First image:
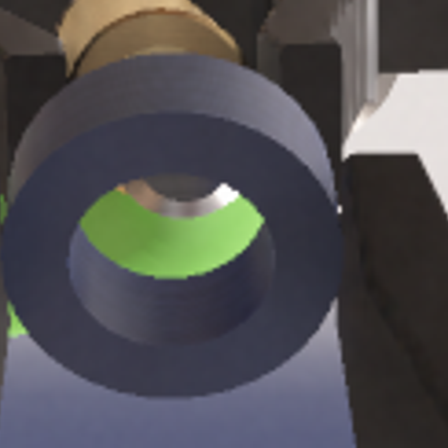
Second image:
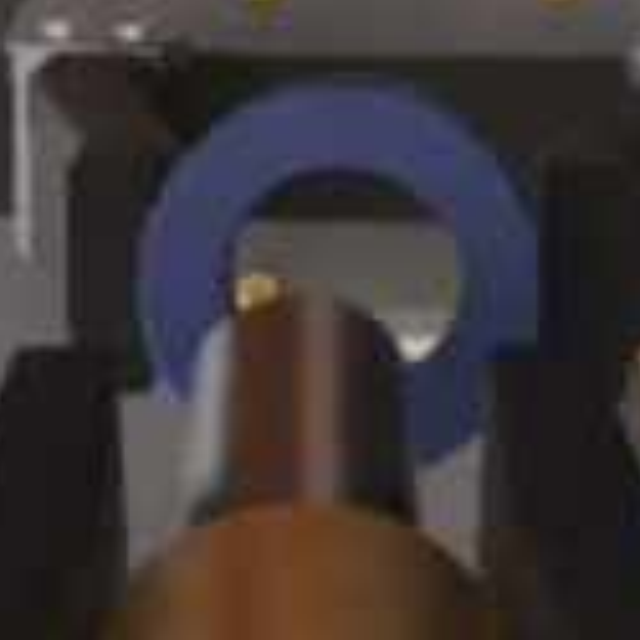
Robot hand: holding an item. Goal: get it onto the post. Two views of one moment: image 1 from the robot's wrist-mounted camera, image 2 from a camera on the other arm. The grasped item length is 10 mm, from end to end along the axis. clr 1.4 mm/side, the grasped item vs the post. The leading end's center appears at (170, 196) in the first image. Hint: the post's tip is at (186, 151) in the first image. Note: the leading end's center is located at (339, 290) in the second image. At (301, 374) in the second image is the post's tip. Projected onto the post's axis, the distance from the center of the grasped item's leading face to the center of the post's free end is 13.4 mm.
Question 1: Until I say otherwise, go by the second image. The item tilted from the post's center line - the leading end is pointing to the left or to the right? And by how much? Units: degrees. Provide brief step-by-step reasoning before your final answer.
Leading end at (339, 290)
10 mm back along its center line: (348, 268)
If it were straight, that would be at (336, 220)
The difference has a component of 10.5 px to the right
At about 14.31 px/mm, that's 10.5 / 14.31 = 0.7 mm
Its tail end leans asin(0.7 / 10) = 4° that way, so its leading end points to the left
Answer: 4° left
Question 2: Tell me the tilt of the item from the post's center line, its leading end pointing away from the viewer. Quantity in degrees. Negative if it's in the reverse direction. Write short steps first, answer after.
Leading end at (339, 290)
10 mm back along its center line: (348, 268)
If it were straight, that would be at (336, 220)
The difference has a component of 44.0 px away from the viewer
At about 12.89 px/mm, that's 44.0 / 12.89 = 3.4 mm
Its tail end leans asin(3.4 / 10) = 20° that way, so its leading end points toward the viewer
Answer: -20
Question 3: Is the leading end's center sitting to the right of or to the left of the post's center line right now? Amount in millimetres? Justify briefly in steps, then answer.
Leading end at (339, 290), post at (301, 374)
Gap along the axis ≈ 13.4 mm
Pushed straight on, it lands at (342, 395)
Its miss has a component of 41.0 px to the right
Scale that way ≈ 16.33 px/mm
Offset = 41.0 / 16.33 = 2.5 mm
Answer: 2.5 mm right
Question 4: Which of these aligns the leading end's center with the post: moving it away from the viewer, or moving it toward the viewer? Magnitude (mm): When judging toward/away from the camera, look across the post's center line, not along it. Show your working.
Leading end at (339, 290), post at (301, 374)
Gap along the axis ≈ 13.4 mm
Pushed straight on, it lands at (342, 395)
Its miss has a component of 21.8 px away from the viewer
Scale that way ≈ 14.17 px/mm
Offset = 21.8 / 14.17 = 1.5 mm
Answer: 1.5 mm toward
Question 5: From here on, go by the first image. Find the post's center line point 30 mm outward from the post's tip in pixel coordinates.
(223, 218)
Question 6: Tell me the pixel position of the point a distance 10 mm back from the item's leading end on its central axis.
(171, 262)
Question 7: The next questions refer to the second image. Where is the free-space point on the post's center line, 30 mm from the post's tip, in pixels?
(300, 159)
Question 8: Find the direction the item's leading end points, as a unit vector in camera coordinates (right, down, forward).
[-0.10, 0.24, -0.96]
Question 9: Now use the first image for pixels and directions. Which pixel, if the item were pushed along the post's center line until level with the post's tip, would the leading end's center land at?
(158, 168)
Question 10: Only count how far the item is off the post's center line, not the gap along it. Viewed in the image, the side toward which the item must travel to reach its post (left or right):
Right
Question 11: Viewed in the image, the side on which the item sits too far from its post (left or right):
Left
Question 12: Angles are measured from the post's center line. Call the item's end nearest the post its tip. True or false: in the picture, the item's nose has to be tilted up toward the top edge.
False
